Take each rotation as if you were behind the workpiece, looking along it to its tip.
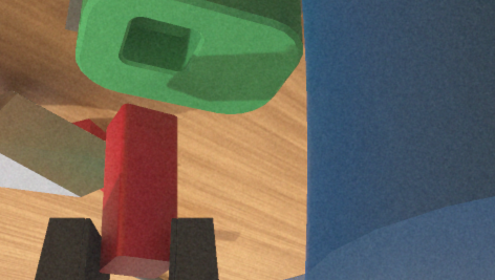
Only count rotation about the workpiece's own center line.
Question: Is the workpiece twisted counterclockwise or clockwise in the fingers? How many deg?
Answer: clockwise, 30 deg
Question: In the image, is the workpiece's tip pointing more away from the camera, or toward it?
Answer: away
